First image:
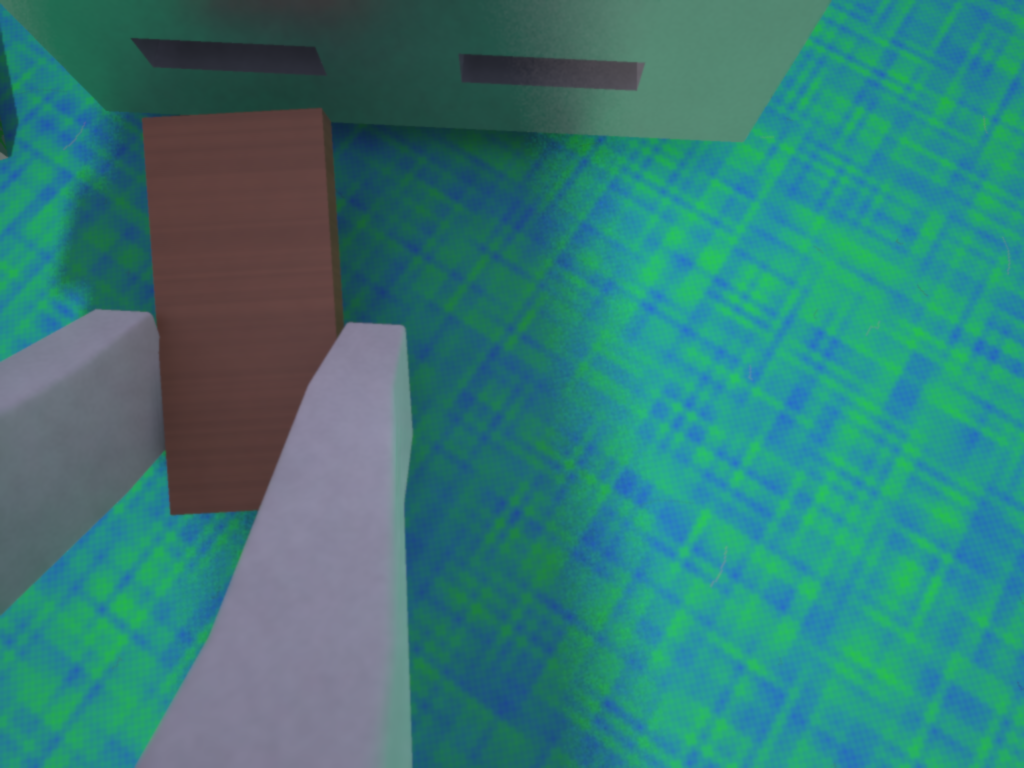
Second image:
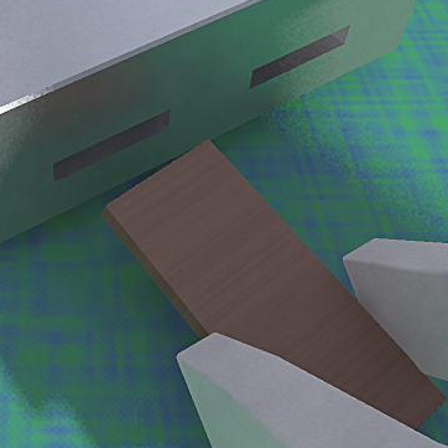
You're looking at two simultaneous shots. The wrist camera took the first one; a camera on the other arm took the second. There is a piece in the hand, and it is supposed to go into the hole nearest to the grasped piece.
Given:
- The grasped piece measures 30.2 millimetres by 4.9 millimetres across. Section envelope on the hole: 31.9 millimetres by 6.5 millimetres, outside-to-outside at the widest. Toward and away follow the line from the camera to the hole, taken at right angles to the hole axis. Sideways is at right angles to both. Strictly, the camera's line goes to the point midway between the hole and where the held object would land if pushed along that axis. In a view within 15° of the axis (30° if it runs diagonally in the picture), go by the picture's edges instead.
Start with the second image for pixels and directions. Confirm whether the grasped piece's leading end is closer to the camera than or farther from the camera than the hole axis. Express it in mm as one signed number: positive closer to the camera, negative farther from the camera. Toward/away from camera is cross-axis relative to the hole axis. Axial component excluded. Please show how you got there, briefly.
The second image: tip at (155, 175), hole at (112, 145)
The first image: tip at (238, 118), hole at (231, 57)
Let g be the gap along the axis, d the offset away from the second image's camera, and s the offset to the right in the second image
s ≈ 2.5 mm
In the second image it looks 11.2 mm out along the axis: 0.84 g + 0.54 d = 11.2
In the first image it looks 2.9 mm across the axis (right is positive): 0.88 d + 0.48 s = 2.9
Solving: g = 12.1 mm, d = 1.9 mm
So: -1.9
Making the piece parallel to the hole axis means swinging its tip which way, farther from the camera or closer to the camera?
farther
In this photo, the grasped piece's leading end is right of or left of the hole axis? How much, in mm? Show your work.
Tip at (155, 175), hole at (112, 145)
Gap along the axis ≈ 12.0 mm
Pushed straight in, it lands at (124, 141)
Its miss has a component of 10.7 px right
Scale that way ≈ 4.37 px/mm
Offset = 10.7 / 4.37 = 2.4 mm
So: 2.4 mm right
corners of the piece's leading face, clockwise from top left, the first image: (141, 117), (321, 107), (330, 120), (159, 129)
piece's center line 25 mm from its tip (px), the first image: (248, 264)
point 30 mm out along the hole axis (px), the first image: (200, 210)
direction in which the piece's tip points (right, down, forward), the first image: [-0.06, -1.00, -0.02]
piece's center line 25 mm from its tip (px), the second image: (233, 266)
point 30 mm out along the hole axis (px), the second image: (196, 238)
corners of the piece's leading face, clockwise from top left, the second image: (104, 205), (208, 138), (202, 149), (100, 214)
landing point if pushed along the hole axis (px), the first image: (250, 60)
